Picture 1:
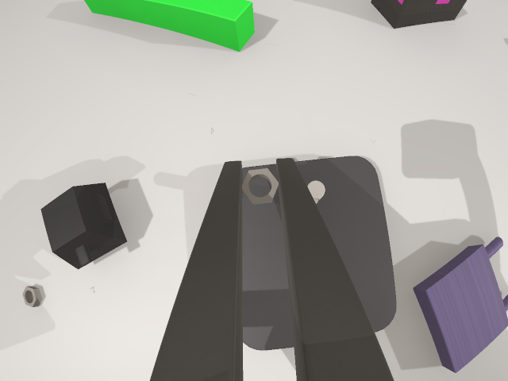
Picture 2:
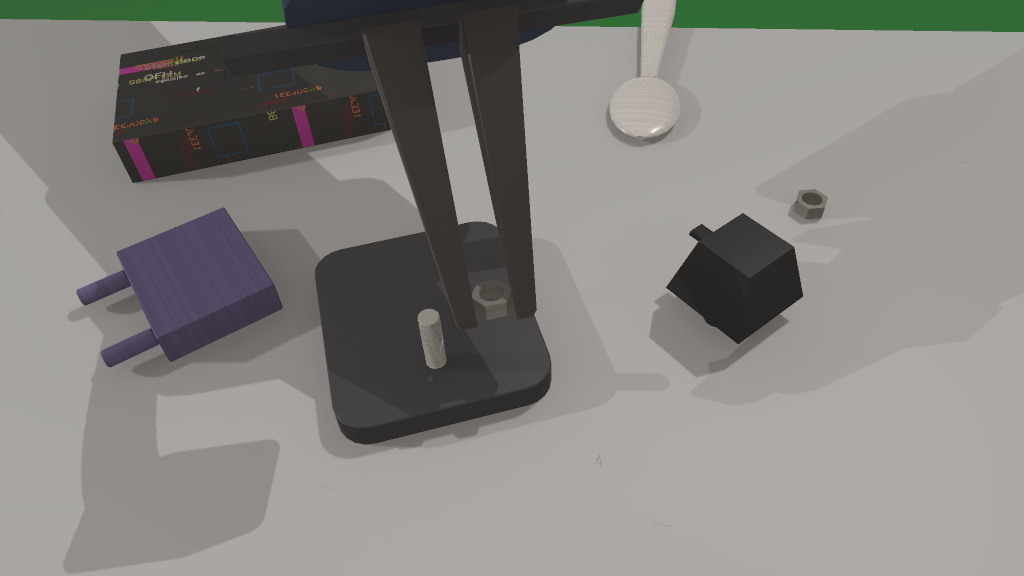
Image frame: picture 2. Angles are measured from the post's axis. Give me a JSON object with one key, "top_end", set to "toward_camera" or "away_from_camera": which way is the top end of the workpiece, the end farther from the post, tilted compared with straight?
{"top_end": "away_from_camera"}
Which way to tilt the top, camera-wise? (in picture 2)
Toward the camera.
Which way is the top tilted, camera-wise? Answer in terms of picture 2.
Away from the camera.
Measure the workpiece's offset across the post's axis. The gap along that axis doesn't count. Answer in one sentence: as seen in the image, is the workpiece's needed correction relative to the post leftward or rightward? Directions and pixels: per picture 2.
Its needed correction is leftward.
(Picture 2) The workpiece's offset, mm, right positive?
17 mm
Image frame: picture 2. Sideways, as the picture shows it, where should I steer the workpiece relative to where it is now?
Further left
